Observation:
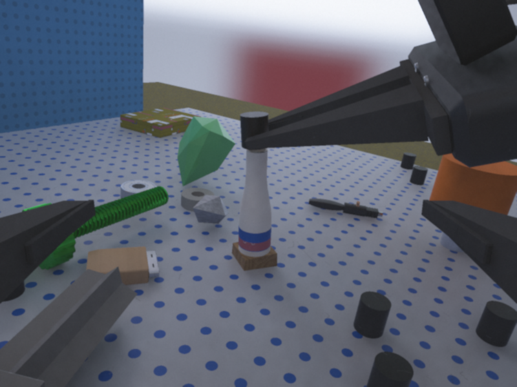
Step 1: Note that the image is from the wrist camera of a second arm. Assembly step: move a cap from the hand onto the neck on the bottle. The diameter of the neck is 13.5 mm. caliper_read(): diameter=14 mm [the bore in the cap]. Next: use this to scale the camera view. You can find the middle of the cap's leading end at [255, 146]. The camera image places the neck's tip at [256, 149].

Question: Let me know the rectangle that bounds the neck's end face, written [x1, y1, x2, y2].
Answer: [246, 146, 267, 152]

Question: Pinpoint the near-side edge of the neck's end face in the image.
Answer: [256, 152]

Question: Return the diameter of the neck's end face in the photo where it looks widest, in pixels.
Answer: 22

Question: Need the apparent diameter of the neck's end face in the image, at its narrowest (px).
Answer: 7

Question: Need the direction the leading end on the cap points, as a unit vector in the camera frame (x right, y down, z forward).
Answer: [0.03, 0.92, 0.38]

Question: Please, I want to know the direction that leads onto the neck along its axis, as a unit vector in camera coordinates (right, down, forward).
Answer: [-0.03, 0.91, 0.42]

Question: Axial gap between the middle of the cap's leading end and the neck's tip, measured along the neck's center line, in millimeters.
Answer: 3.5 mm

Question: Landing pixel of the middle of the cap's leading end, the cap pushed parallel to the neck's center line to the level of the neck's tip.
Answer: [255, 151]

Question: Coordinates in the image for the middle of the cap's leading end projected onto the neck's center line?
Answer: [257, 144]

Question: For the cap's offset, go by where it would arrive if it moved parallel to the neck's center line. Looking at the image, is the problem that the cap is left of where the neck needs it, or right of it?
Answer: It's left of it.

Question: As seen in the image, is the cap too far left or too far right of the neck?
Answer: Too far left

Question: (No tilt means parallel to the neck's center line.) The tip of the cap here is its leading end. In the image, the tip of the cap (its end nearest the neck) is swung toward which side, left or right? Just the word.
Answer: right

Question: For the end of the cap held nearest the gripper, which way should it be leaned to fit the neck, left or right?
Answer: right

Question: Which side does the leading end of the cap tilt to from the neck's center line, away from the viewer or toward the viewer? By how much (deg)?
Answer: 2° toward

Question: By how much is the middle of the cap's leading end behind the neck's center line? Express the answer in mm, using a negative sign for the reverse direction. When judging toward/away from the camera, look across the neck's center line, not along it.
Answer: -4.5

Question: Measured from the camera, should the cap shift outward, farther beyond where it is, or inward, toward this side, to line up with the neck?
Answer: Outward

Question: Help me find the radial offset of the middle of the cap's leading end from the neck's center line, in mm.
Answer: 4.6
